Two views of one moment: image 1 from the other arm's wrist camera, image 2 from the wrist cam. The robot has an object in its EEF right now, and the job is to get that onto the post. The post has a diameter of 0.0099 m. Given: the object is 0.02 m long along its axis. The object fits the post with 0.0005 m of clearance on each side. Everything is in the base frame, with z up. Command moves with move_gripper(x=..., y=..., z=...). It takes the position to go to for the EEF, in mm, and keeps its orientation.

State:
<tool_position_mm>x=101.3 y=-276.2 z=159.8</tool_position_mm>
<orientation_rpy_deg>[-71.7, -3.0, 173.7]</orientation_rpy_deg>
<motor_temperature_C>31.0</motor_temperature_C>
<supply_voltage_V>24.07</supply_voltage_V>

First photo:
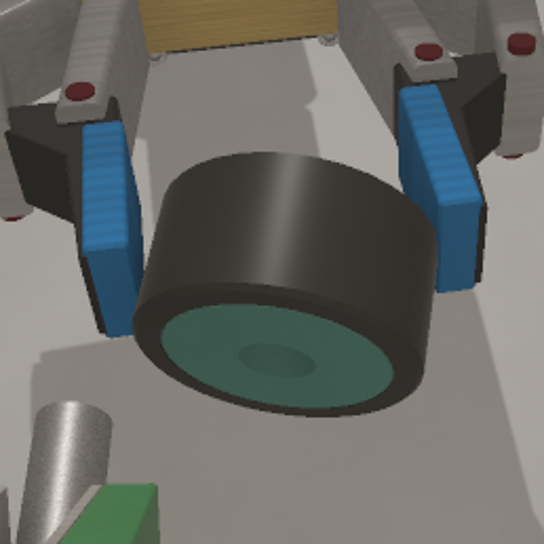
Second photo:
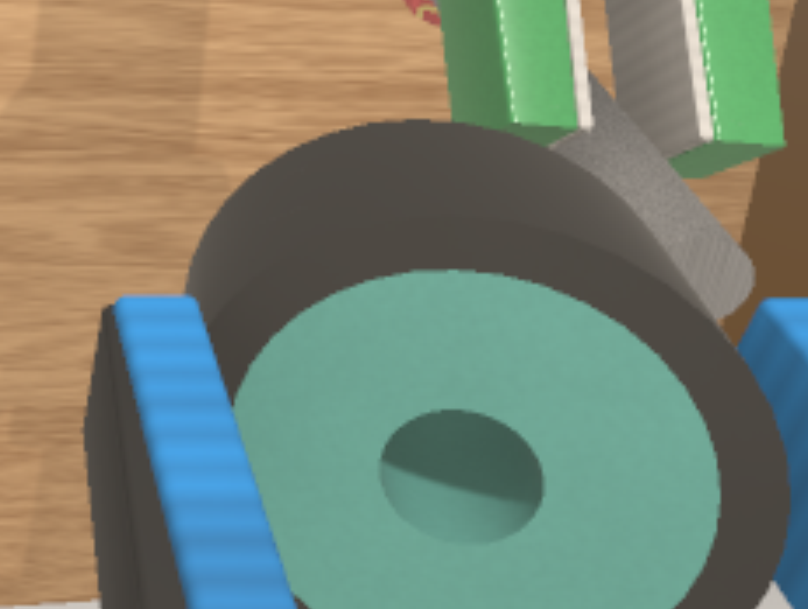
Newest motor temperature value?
31.0 C
